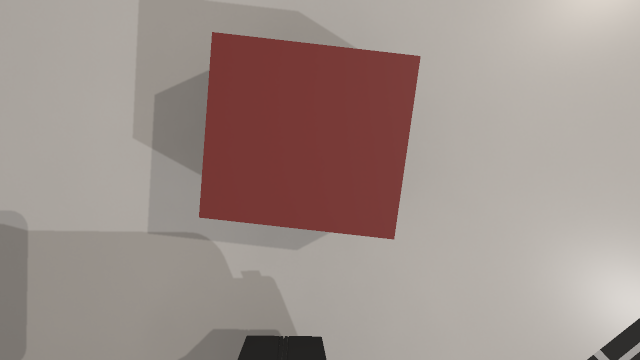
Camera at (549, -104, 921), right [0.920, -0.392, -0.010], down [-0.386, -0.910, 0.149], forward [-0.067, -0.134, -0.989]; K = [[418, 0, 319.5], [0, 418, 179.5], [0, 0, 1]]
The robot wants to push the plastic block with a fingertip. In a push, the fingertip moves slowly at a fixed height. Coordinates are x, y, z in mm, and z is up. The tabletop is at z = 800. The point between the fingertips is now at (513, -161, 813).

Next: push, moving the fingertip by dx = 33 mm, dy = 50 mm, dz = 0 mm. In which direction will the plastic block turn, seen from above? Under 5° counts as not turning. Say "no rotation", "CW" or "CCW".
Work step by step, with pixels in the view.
The push goes from (285, 358) to (326, 149).
In the view, it goes mostly up.
The center of mass is at (308, 135).
The push's line passes right of the center of mass.
Pushing up, right of the center of mass, turns it counterclockwise.
Answer: CCW
